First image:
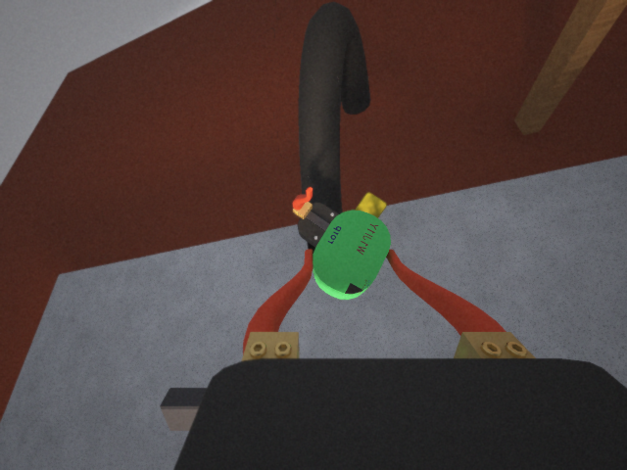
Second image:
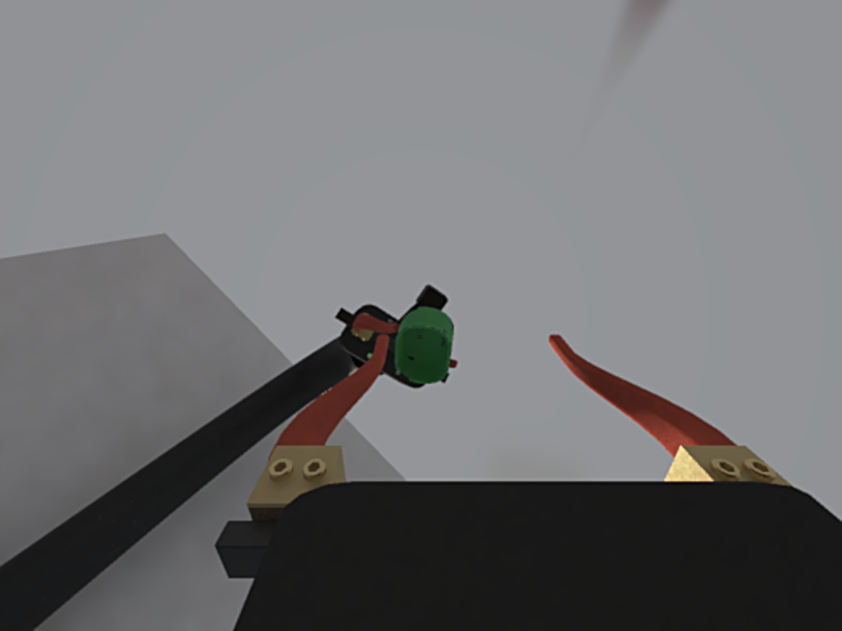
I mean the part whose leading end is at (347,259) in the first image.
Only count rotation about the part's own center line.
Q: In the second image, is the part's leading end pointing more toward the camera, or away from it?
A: Toward
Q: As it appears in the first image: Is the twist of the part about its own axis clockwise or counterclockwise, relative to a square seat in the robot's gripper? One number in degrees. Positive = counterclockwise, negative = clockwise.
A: -30
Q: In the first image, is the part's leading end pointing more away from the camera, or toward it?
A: Away
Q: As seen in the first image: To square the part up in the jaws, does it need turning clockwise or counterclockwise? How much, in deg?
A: Counterclockwise, 30 degrees
